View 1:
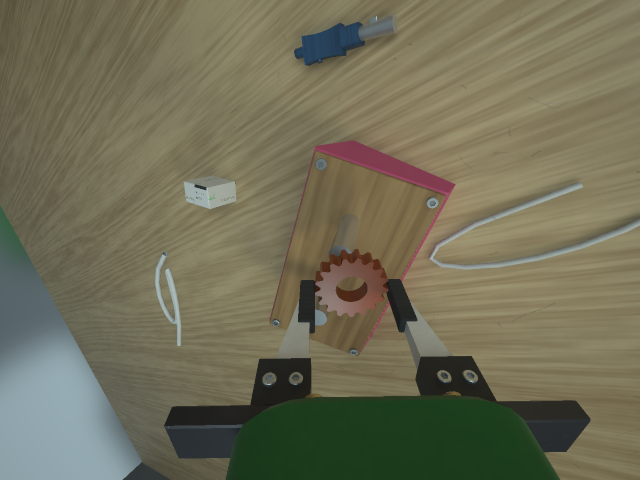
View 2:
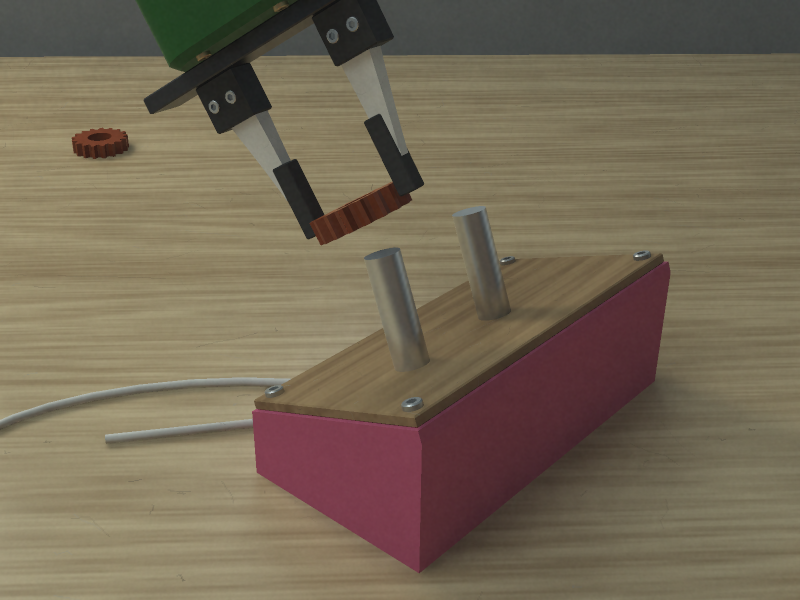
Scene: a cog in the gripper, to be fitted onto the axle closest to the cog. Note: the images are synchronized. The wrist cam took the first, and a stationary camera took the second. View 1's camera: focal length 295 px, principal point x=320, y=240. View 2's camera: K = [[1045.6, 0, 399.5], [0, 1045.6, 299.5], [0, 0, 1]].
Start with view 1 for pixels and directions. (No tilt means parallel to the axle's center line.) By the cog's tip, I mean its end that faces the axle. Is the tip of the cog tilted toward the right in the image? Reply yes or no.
no
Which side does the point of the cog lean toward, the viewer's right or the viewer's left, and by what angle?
The viewer's left, 13°
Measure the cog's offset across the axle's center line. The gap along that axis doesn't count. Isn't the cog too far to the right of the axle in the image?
Yes
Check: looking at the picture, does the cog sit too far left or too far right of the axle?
Too far right
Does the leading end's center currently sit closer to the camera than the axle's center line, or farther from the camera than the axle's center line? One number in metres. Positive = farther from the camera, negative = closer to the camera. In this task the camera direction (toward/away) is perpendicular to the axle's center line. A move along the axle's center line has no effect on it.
0.0050
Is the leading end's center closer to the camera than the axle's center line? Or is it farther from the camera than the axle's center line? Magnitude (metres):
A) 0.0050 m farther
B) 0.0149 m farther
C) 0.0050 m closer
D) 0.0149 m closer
A
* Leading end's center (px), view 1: x=349, y=278
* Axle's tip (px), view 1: x=340, y=256
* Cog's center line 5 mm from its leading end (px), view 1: x=350, y=285
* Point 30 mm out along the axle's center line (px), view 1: x=329, y=294
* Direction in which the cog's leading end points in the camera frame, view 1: [-0.02, -0.49, 0.87]
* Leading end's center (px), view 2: x=366, y=222
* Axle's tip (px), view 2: x=382, y=253
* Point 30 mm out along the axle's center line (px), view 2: x=357, y=163
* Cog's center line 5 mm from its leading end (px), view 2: x=359, y=208
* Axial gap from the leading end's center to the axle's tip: 0.0096 m
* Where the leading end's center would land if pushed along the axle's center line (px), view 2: x=374, y=250
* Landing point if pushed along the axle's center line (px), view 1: x=352, y=267
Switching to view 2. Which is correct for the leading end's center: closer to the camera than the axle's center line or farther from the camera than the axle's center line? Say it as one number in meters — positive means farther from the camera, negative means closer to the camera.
0.0085
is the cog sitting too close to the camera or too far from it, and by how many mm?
too far from the camera, 8.5 mm
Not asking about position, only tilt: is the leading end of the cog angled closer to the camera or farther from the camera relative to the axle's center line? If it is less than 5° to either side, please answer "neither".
Closer
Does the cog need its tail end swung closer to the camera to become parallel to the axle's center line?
Yes
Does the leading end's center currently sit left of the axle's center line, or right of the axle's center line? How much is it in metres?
Left, 0.0022 m
